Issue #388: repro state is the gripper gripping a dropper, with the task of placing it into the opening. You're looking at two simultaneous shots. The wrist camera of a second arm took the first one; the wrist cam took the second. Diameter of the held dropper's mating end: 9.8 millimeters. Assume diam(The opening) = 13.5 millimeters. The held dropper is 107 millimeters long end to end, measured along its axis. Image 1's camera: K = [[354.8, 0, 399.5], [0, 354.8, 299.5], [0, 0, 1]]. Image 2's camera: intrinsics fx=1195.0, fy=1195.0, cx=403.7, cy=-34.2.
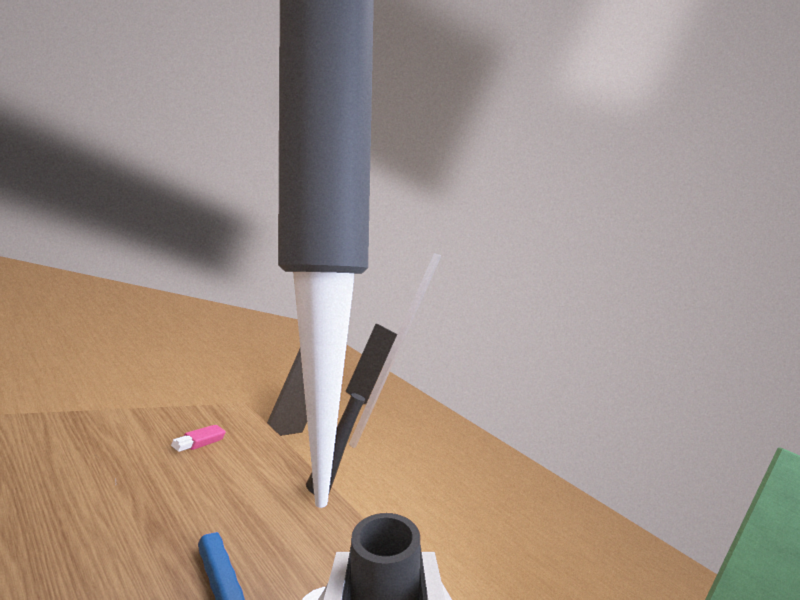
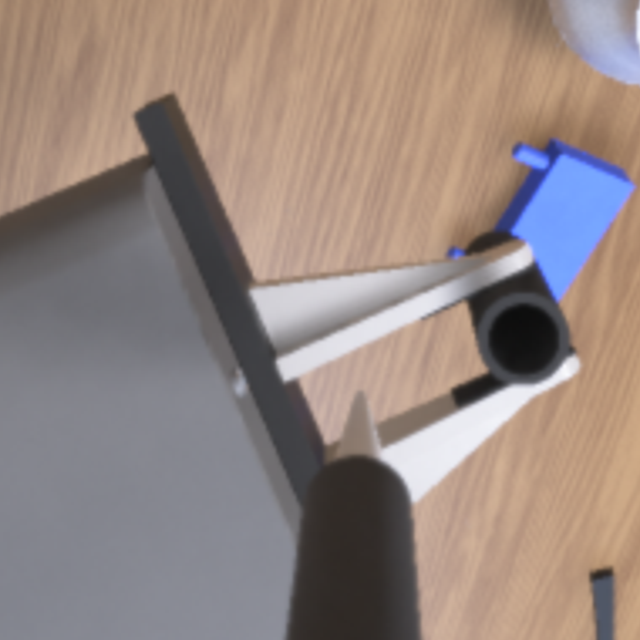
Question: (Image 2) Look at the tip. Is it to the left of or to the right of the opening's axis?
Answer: Left
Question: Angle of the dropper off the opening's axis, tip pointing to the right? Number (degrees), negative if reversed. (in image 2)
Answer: -0.5
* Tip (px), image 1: [321, 503]
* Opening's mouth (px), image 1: [386, 535]
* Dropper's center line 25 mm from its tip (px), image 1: [323, 358]
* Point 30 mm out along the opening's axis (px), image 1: [388, 420]
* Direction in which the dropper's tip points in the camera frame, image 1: [-0.02, 1.00, 0.06]
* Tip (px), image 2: [360, 396]
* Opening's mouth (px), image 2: [523, 339]
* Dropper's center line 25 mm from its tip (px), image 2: [358, 460]
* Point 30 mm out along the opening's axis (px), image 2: [545, 398]
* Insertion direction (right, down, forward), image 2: [-0.02, -0.01, 1.00]
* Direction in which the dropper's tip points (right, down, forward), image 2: [-0.03, -0.01, 1.00]
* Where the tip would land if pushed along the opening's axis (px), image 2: [363, 343]
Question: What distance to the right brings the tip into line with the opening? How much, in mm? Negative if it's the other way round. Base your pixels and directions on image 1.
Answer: 13.2
